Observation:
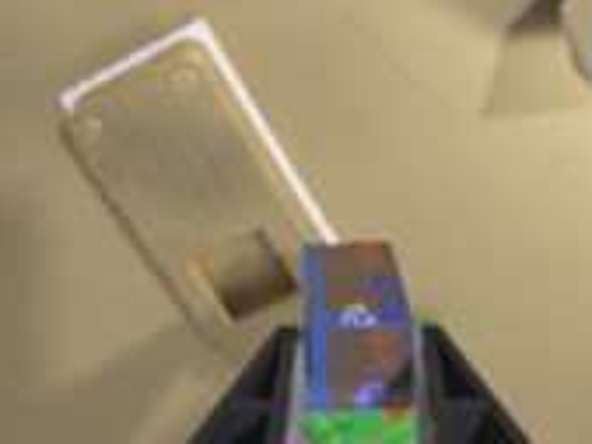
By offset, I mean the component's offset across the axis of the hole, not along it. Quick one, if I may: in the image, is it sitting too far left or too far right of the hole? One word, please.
right
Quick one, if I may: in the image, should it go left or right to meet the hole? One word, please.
left
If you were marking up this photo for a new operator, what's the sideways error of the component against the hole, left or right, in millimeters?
Right, 20.6 mm
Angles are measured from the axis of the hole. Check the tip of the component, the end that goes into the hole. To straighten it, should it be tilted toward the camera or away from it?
Toward the camera
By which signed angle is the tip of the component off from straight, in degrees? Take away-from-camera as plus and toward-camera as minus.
+5°
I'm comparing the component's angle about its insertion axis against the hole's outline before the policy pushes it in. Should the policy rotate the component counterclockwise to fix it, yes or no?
Yes.
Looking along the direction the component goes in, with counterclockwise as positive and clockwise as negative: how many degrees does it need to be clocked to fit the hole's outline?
28°
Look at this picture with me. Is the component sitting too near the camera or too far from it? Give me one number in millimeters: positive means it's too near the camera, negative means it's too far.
+19.8 mm
